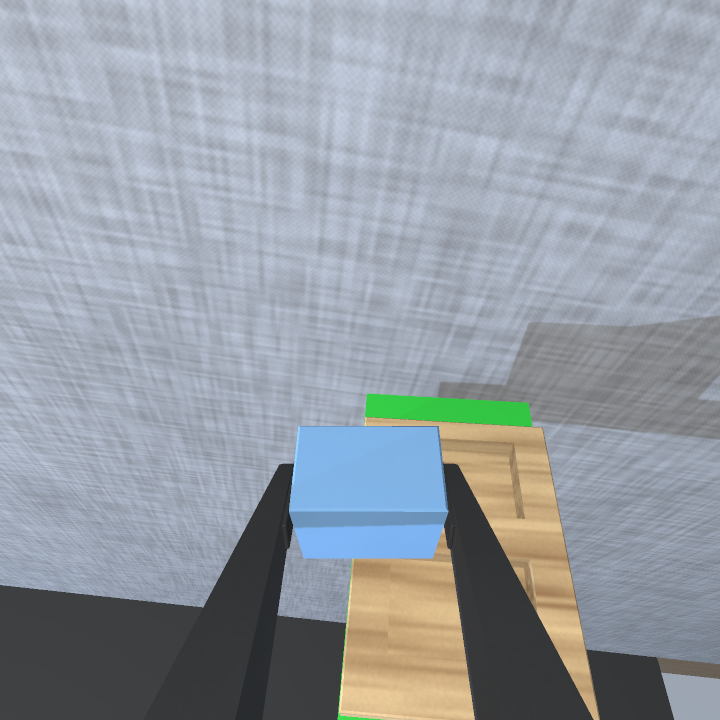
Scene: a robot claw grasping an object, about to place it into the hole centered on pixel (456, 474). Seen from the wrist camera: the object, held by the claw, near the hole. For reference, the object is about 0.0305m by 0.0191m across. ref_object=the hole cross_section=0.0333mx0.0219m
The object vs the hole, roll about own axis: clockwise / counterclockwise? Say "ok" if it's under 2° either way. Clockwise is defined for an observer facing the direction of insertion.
Counterclockwise

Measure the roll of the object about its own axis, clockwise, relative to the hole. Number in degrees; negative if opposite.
-4.1

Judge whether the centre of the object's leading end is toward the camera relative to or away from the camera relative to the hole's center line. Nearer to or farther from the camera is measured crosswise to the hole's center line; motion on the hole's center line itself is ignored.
Toward

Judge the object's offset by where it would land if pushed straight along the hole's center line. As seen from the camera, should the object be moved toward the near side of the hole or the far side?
far

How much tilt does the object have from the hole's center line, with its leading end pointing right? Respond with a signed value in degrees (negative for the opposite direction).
-0.2

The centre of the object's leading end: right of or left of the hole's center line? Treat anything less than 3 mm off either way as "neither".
Left

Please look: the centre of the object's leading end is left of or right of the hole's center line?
Left

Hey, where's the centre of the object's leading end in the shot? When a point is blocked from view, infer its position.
(368, 519)

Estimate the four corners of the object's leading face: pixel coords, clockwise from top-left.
(312, 485), (424, 485), (430, 557), (306, 557)

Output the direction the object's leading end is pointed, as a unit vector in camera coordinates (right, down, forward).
[0.00, 0.64, 0.76]

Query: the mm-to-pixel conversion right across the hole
3.8

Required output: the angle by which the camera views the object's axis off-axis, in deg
21.2

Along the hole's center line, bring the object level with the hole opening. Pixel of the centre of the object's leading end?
(368, 520)
